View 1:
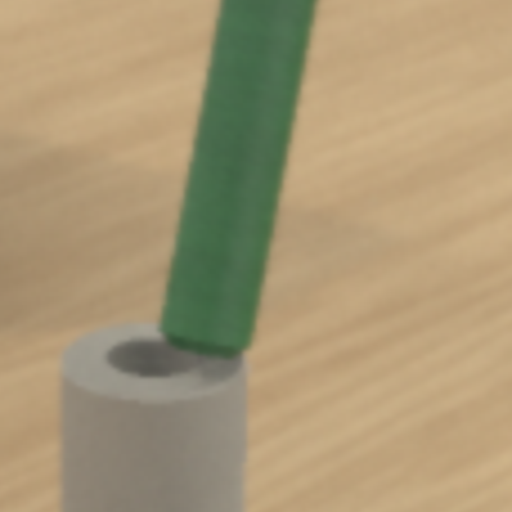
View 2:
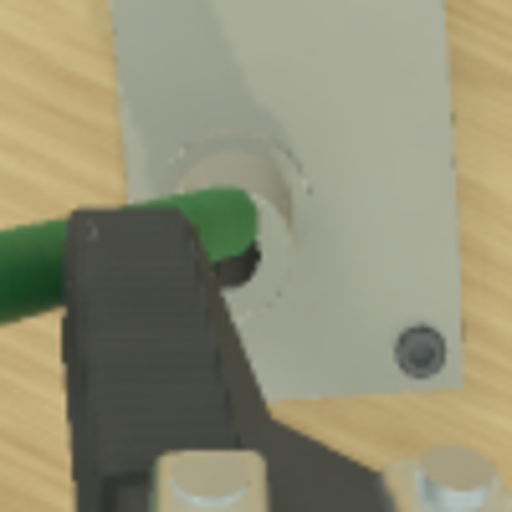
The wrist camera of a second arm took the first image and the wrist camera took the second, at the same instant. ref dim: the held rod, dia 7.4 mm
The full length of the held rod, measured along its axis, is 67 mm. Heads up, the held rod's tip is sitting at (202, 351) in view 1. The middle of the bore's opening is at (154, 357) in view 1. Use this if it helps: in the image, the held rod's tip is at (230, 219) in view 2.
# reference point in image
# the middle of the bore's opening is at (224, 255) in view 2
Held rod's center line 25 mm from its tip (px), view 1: (263, 31)
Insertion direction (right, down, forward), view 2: [0.19, -0.15, 0.97]
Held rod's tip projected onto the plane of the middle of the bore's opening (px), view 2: (230, 217)
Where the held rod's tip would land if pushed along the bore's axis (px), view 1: (202, 367)

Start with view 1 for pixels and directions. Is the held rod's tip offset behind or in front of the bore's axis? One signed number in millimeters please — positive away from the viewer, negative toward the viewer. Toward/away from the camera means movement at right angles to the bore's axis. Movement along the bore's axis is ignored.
-1.8

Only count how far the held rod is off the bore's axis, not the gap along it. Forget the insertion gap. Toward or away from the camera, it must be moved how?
Away from the camera

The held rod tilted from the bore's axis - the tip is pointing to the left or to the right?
Left

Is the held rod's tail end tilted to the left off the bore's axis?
No

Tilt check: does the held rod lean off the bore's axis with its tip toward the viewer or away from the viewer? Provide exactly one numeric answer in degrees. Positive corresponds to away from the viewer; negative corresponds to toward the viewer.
-17

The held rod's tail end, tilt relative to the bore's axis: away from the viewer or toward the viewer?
Away
